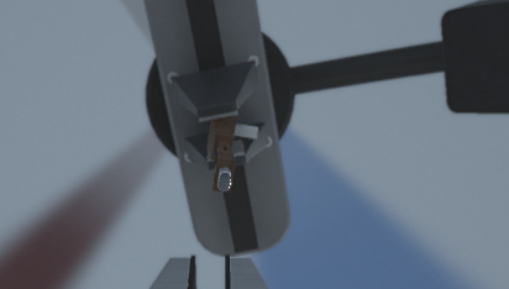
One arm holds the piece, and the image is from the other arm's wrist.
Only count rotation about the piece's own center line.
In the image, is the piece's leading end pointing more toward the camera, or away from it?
toward

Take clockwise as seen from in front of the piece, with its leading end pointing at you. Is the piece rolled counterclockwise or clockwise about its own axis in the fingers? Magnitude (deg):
20 degrees clockwise

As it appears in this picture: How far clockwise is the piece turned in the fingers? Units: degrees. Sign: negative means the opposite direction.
20

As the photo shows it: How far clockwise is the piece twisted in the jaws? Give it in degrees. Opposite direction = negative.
20

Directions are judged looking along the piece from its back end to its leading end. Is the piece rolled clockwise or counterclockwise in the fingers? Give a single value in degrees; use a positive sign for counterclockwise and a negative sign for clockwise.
20
